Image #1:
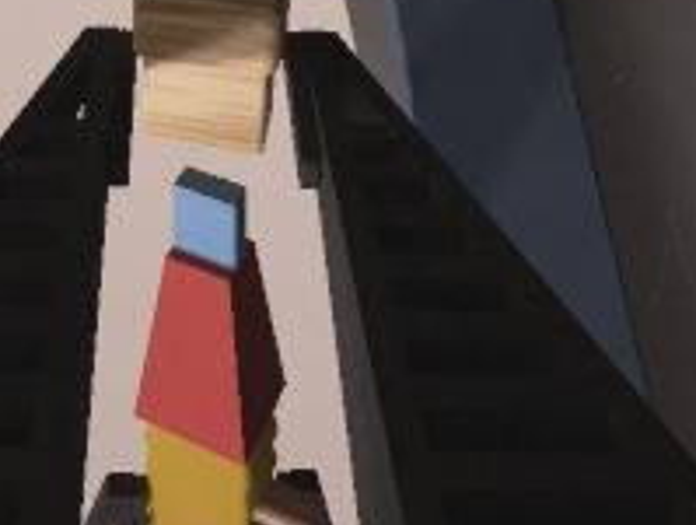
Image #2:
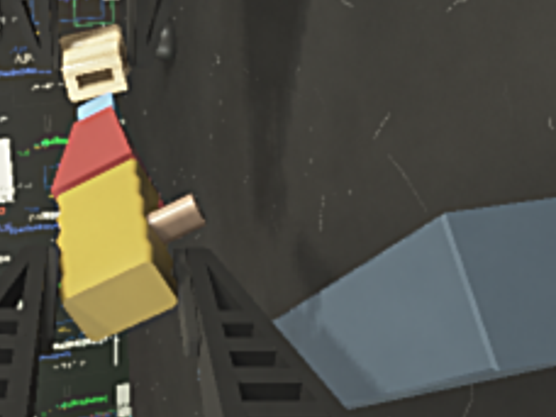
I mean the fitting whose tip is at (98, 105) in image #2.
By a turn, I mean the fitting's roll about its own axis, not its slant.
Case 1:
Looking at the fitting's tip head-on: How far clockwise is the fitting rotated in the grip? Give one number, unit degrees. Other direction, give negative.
+30.0

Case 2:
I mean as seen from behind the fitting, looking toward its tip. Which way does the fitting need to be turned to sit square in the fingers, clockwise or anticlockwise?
clockwise

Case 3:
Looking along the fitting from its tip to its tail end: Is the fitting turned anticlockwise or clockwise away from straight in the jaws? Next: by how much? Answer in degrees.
clockwise, 30.0°

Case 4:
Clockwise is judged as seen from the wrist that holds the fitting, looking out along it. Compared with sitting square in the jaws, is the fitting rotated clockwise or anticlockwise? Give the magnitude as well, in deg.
anticlockwise, 30.0°
